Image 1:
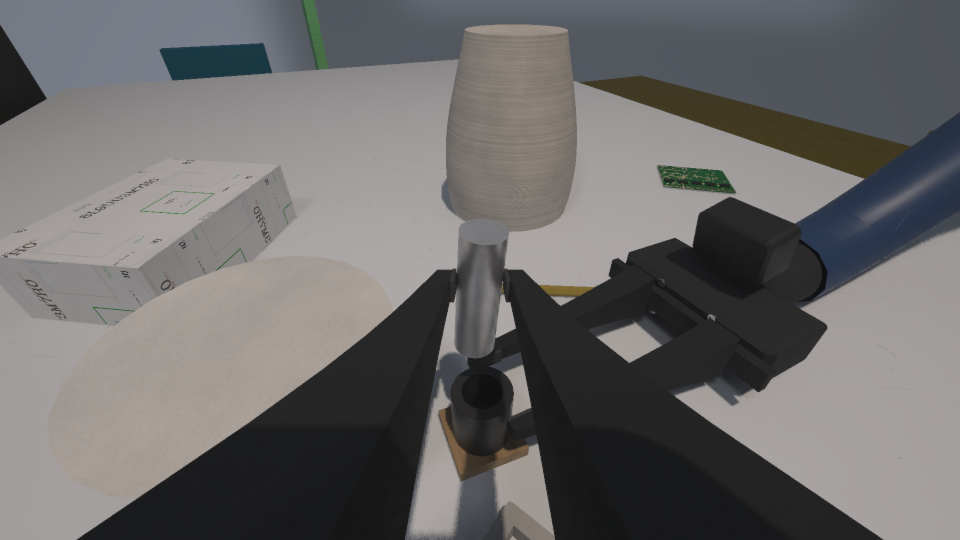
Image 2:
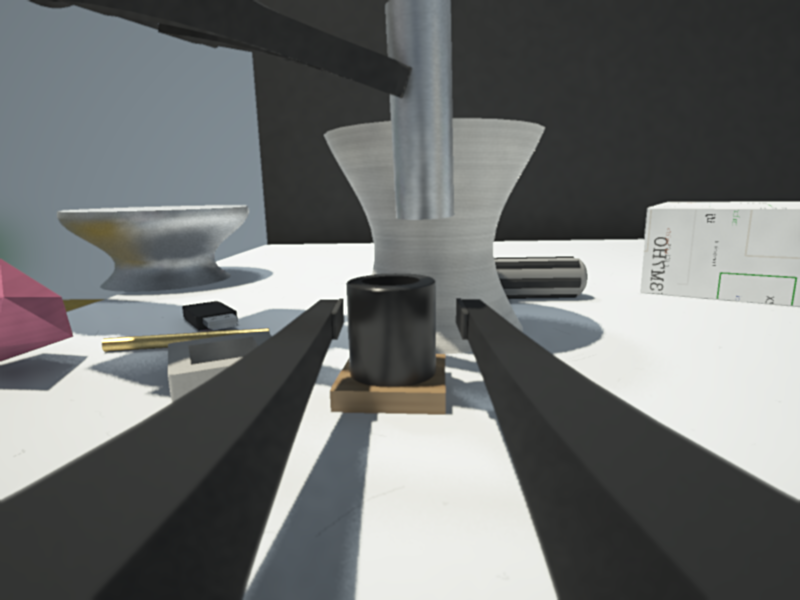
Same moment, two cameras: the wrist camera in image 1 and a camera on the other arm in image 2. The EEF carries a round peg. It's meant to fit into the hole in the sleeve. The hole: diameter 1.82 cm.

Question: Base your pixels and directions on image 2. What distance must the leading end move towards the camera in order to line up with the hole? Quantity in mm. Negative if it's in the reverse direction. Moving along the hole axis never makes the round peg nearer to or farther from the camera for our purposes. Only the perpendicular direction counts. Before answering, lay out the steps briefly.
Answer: Image 2: leading end at (425, 216), hole at (390, 280)
Image 1: leading end at (474, 342), hole at (482, 390)
Let g be the gap along the axis, d the offset away from image 2's camera, and s the offset to the right in image 2
s ≈ 10.8 mm
In image 2 it looks 18.9 mm out along the axis: 0.98 g + 0.18 d - 0.01 s = 18.9
In image 1 it looks -3.4 mm across the axis (right is positive): -0.9 d - 0.44 s = -3.4
Solving: g = 19.7 mm, d = -1.5 mm
=> -1.5
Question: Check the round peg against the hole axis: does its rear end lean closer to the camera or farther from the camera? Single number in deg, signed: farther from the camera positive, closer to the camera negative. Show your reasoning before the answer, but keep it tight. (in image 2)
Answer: If it were straight, the round peg would be seen about 87° from end-on
It's seen about 84° from end-on
Its rear end leans 87 - 84 = 3° closer to the camera, so its leading end points farther from the camera
=> -3
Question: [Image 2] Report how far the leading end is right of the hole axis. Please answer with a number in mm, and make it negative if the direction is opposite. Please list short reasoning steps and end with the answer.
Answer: Leading end at (425, 216), hole at (390, 280)
Gap along the axis ≈ 19.5 mm
Pushed straight in, it lands at (425, 280)
Its miss has a component of 34.8 px right
Scale that way ≈ 3.24 px/mm
Offset = 34.8 / 3.24 = 10.7 mm
=> 10.7
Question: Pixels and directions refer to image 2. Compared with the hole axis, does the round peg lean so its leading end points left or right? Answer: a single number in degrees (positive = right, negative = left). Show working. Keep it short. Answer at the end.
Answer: Leading end at (425, 216)
50 mm back along its center line: (418, 29)
If it were straight, that would be at (423, 32)
The difference has a component of 5.2 px left
At about 3.67 px/mm, that's 5.2 / 3.67 = 1.4 mm
Its rear end leans asin(1.4 / 50) = 2° that way, so its leading end points right
=> 2
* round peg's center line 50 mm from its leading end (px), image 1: (482, 245)
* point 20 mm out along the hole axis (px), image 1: (482, 360)
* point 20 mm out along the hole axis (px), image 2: (389, 215)
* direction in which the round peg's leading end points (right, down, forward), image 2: [0.05, 0.96, 0.28]
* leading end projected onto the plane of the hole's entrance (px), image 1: (474, 371)
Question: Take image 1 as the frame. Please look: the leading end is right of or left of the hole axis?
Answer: left
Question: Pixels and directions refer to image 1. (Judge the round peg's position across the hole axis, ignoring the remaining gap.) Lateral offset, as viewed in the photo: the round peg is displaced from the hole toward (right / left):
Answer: Left
